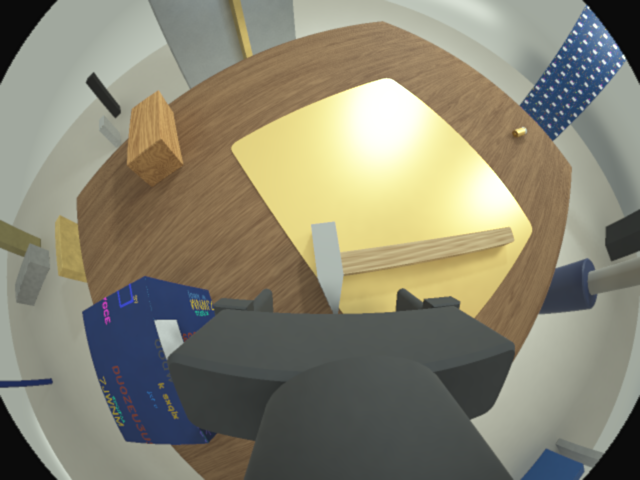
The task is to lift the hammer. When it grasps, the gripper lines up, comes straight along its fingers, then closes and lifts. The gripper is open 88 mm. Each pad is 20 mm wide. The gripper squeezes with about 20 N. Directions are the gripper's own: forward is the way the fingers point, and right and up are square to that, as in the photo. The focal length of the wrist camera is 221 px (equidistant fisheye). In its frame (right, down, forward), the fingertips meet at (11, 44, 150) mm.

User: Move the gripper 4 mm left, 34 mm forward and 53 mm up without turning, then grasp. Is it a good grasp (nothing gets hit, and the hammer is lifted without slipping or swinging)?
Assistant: No.
